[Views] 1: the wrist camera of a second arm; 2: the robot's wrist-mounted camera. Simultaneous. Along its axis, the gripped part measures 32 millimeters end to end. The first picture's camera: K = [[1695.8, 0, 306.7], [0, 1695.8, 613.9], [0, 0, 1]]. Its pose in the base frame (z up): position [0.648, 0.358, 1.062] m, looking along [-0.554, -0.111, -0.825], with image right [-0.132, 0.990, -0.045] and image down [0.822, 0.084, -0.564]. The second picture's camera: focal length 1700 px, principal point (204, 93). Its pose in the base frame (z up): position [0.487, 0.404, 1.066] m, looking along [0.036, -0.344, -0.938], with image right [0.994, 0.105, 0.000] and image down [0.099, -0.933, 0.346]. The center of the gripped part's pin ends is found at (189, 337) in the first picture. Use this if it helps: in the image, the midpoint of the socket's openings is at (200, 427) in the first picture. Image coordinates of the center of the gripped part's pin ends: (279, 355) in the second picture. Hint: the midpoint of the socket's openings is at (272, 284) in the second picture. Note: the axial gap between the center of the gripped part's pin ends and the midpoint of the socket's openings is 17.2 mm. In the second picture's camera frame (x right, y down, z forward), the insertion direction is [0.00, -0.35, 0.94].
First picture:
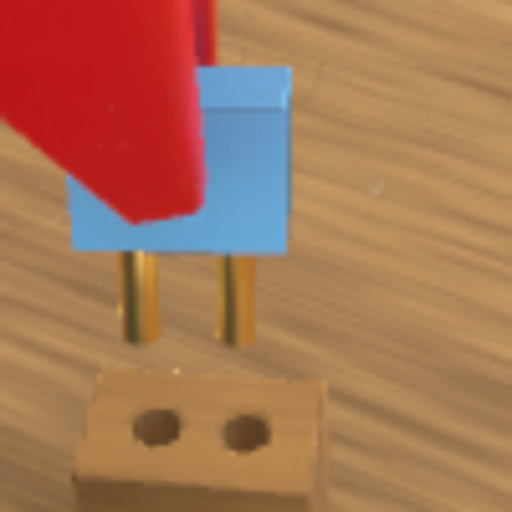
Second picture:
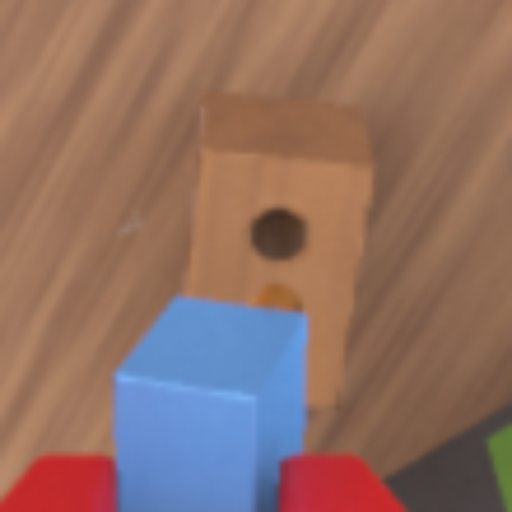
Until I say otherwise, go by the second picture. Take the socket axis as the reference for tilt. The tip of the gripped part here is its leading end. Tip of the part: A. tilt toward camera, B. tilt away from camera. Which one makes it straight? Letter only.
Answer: A
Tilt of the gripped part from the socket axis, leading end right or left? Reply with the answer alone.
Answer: right
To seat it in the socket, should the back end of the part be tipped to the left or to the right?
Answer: right
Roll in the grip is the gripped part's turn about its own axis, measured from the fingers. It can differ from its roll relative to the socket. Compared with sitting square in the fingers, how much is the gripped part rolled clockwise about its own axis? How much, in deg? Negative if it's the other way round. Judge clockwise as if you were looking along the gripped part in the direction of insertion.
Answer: 0
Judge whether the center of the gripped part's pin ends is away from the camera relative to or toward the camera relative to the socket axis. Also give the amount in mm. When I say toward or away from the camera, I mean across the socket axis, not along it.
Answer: toward, 0.3 mm
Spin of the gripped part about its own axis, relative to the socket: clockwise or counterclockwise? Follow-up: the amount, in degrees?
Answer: counterclockwise, 6°
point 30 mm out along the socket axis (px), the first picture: (176, 262)
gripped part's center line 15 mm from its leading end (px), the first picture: (184, 226)
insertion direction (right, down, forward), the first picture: [0.05, 0.56, 0.82]
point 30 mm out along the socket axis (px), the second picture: (284, 421)
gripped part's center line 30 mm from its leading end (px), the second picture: (191, 500)
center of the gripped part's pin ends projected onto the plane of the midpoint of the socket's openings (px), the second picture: (273, 282)
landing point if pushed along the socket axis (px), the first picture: (203, 427)
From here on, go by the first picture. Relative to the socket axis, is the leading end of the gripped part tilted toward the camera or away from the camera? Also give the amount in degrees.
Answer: toward, 17°
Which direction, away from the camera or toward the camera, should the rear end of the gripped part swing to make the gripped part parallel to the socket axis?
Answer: toward
